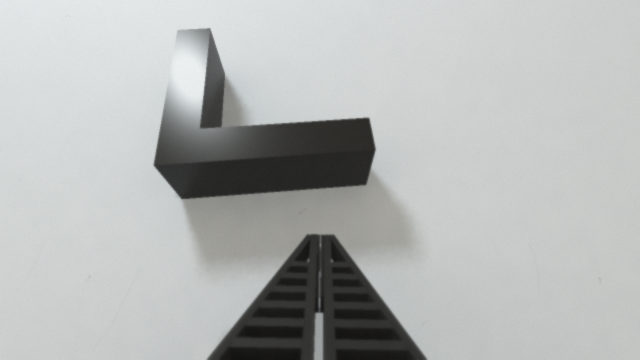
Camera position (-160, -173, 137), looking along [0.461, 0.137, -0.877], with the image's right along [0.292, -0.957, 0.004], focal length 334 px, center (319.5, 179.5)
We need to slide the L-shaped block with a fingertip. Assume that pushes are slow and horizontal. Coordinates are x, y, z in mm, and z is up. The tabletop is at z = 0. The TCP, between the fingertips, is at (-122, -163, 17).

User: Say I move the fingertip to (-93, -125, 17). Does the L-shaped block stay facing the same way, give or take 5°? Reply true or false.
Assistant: true

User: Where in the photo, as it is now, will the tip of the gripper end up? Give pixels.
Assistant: (256, 154)

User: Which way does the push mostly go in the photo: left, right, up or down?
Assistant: up

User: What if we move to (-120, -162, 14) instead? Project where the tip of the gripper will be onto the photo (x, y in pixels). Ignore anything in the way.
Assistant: (319, 239)
